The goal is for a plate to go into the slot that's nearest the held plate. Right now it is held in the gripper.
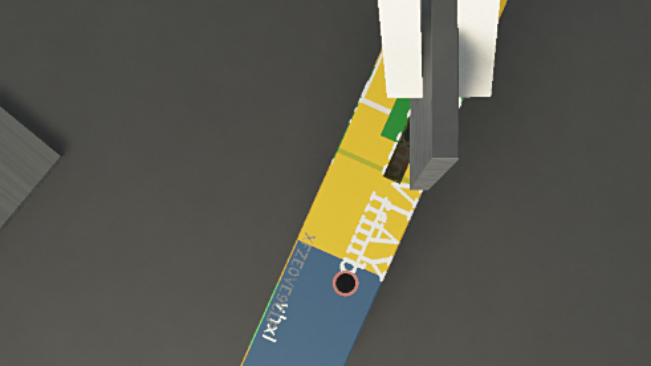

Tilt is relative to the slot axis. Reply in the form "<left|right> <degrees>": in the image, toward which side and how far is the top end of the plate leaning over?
right 4
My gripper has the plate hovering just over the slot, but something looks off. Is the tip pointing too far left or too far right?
Too far left.
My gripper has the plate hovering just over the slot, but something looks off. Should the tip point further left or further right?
Further right.
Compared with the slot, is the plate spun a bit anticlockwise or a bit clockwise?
anticlockwise
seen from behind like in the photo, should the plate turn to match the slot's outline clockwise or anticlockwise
clockwise
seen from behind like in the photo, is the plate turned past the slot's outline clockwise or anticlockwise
anticlockwise
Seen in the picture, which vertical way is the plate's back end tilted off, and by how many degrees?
Up, 8°
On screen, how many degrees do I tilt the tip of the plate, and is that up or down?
8°, up
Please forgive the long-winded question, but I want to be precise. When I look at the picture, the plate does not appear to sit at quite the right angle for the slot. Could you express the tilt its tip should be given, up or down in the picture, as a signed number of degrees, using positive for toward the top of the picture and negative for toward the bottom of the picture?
+8°
